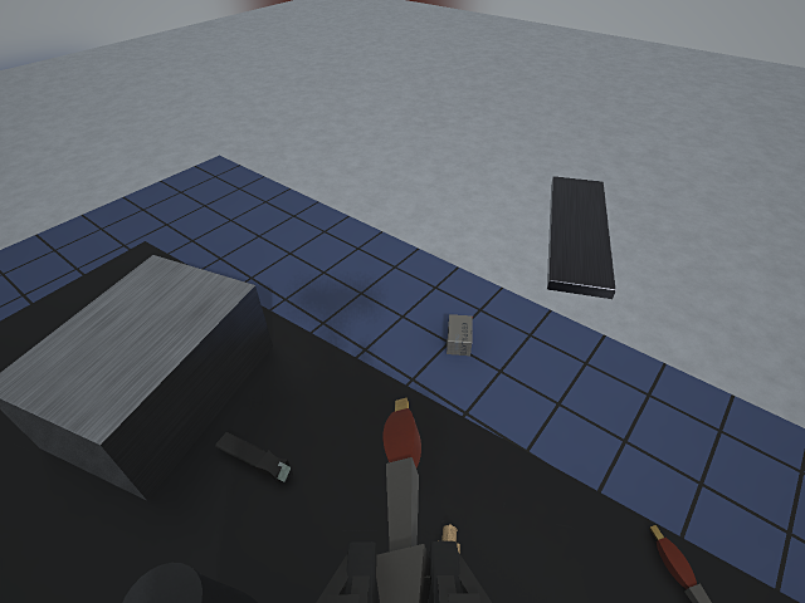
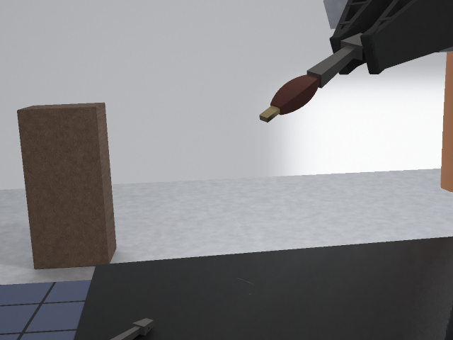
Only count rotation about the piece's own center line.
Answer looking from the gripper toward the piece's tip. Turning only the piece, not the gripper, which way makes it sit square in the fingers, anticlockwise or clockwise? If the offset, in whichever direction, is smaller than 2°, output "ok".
clockwise
